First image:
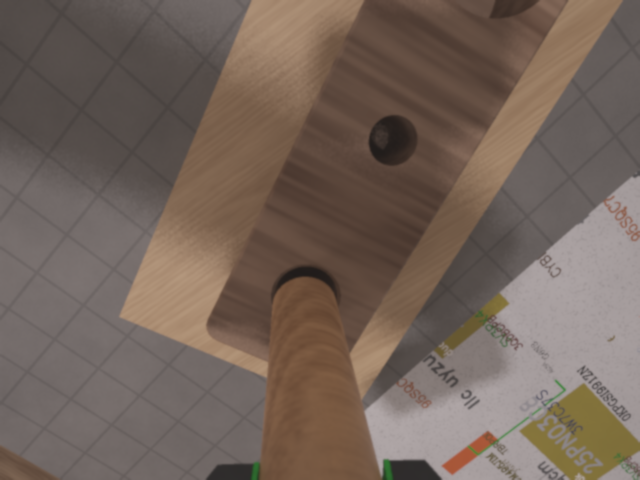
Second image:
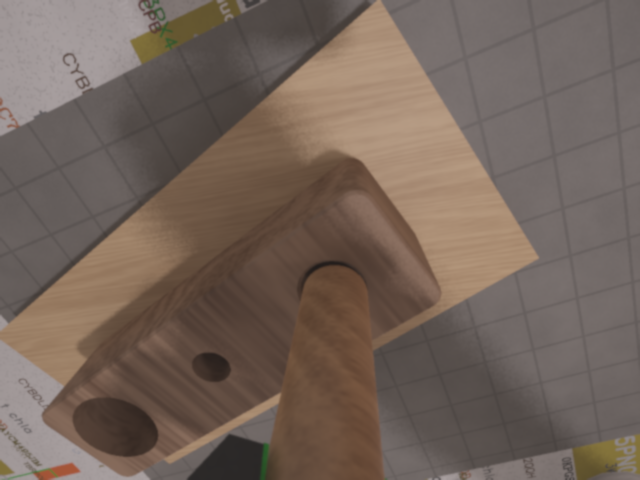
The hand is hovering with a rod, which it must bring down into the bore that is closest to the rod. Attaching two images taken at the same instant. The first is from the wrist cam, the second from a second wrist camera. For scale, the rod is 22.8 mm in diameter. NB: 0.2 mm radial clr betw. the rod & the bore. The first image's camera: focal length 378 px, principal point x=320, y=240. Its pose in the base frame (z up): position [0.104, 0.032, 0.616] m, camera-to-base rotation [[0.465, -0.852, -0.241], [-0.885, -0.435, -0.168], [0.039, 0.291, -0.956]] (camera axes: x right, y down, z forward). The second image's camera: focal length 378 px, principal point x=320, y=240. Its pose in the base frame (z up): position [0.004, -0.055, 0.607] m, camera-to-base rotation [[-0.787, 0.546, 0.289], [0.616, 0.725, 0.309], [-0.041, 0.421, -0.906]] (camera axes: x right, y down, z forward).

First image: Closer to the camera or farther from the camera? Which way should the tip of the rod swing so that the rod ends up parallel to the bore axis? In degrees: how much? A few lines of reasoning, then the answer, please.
If it were straight, the rod would be seen about 27° from end-on
It's seen about 28° from end-on
Its rear end leans 28 - 27 = 1° farther from the camera, so its tip points closer to the camera
=> farther, 1°
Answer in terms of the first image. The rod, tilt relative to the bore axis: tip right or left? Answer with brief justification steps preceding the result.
Tip at x=304, y=306
50 mm back along its center line: x=313, y=408
If it were straight, that would be at x=304, y=404
The difference has a component of 8.9 px right
At about 4.29 px/mm, that's 8.9 / 4.29 = 2.1 mm
Its rear end leans asin(2.1 / 50) = 2° that way, so its tip points left
=> left
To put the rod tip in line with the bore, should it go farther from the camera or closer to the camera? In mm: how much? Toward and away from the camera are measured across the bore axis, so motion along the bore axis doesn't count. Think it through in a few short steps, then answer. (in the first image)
The first image: tip at x=304, y=306, bore at x=306, y=296
The second image: tip at x=335, y=294, bore at x=332, y=290
Let g be the gap along the axis, d the offset away from the first image's camera, and s the offset to the right in the first image
s ≈ -0.5 mm
In the first image it looks 3.2 mm out along the axis: 0.43 g + 0.9 d = 3.2
In the second image it looks 1.2 mm out along the axis: 0.54 g - 0.77 d - 0.35 s = 1.2
Solving: g = 4.1 mm, d = 1.6 mm
=> closer, 1.6 mm
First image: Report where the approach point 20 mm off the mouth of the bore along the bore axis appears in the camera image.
x=306, y=324
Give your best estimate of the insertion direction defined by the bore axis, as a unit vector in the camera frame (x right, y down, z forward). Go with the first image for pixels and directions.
[-0.04, -0.29, 0.96]
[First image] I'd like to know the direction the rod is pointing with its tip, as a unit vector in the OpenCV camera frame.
[-0.08, -0.32, 0.95]
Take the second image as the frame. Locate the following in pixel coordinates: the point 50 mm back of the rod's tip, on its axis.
x=328, y=404
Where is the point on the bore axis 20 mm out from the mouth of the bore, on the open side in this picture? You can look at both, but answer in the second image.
x=331, y=324
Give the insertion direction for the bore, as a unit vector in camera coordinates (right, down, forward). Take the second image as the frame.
[0.04, -0.42, 0.91]
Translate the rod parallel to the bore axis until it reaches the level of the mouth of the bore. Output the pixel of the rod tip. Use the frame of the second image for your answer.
x=335, y=287
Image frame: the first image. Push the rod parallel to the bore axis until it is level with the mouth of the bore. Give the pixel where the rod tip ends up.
x=304, y=300
